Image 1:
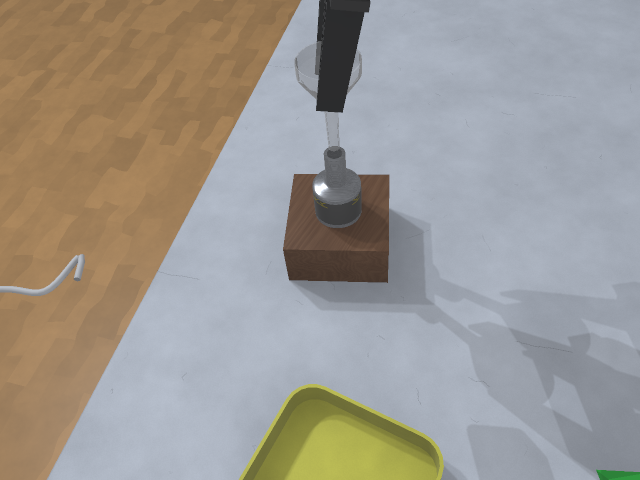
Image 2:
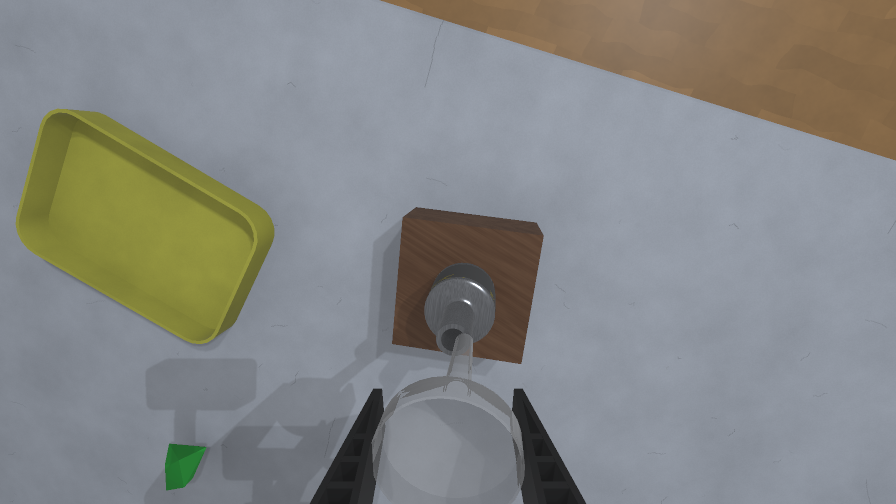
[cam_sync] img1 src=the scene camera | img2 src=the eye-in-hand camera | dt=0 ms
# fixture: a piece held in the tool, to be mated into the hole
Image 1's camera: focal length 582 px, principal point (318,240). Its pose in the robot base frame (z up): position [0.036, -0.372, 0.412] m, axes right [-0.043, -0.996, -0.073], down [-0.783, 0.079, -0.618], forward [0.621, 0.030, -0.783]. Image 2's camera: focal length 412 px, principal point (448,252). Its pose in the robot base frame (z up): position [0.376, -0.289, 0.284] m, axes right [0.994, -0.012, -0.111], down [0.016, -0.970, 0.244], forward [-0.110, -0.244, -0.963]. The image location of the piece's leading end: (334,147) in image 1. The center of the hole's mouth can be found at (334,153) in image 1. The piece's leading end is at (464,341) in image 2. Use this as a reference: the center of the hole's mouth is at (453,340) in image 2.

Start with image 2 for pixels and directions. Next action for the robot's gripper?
Shift the piece 5 mm left and 1 mm to the far side. Then guide it straight in.
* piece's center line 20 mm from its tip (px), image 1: (332,127)
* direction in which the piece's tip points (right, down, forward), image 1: [0.07, 0.62, 0.78]
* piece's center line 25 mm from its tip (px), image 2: (460,369)
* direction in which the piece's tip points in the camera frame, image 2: [0.11, -0.24, 0.96]
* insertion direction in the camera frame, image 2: [0.11, -0.24, 0.96]
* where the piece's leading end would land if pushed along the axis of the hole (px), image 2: (464,340)
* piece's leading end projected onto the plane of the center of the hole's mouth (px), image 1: (334,148)

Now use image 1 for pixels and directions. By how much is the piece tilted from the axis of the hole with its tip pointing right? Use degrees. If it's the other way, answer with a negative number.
0
